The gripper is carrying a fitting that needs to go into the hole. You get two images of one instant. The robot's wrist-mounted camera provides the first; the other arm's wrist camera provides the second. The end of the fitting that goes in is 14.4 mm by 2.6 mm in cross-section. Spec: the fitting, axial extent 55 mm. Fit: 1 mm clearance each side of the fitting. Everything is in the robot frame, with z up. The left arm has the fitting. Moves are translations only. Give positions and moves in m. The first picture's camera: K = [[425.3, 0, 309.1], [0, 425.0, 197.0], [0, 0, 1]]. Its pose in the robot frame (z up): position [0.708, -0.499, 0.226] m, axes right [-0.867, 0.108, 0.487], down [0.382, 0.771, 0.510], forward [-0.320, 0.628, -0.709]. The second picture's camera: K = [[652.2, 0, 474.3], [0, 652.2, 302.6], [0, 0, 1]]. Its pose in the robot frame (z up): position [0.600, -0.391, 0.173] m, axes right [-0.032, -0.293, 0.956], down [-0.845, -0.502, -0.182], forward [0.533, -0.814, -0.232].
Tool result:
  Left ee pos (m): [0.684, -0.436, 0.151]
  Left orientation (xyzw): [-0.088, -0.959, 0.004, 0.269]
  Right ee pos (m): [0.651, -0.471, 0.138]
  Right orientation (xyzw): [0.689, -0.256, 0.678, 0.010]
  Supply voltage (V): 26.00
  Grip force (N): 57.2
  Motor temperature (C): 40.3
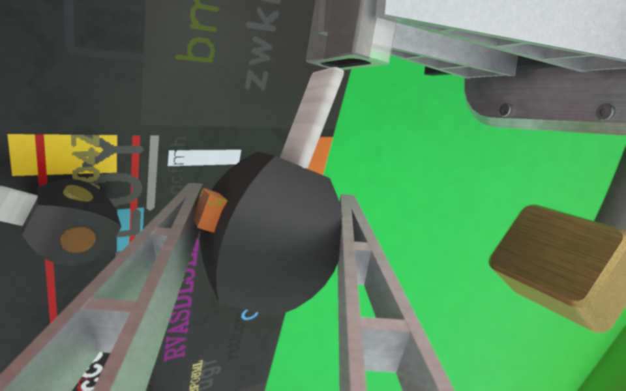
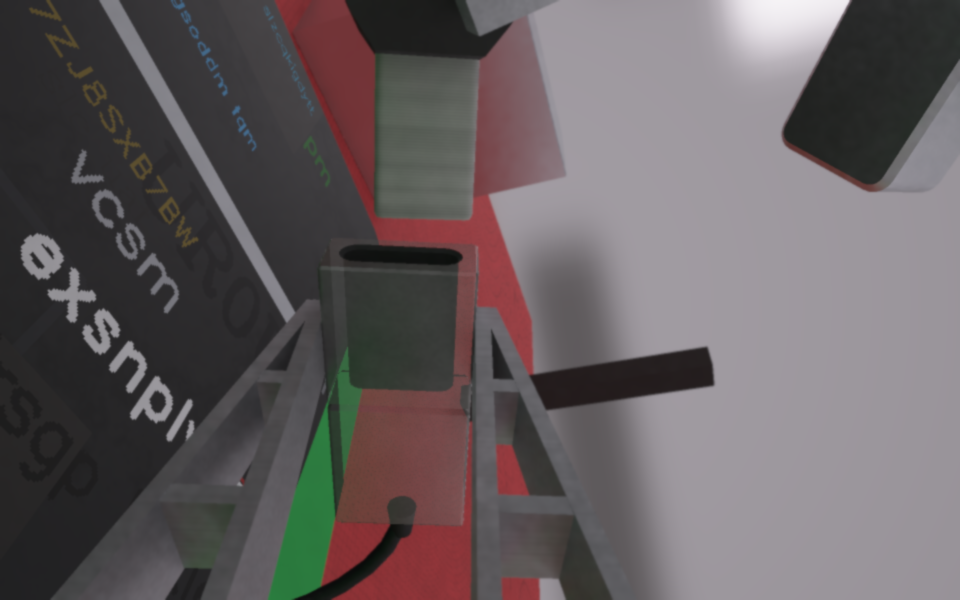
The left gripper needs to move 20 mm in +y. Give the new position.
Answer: [0.684, -0.416, 0.151]

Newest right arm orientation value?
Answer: [0.689, -0.256, 0.678, 0.010]
